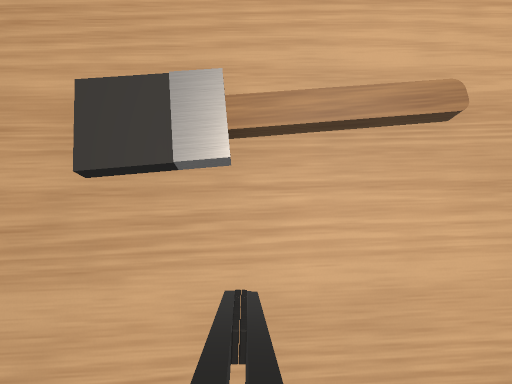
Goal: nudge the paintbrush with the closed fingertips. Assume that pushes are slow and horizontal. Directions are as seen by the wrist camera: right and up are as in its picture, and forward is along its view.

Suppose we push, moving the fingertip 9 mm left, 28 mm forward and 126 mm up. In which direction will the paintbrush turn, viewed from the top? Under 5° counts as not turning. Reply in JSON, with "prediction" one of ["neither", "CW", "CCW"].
{"prediction": "CW"}
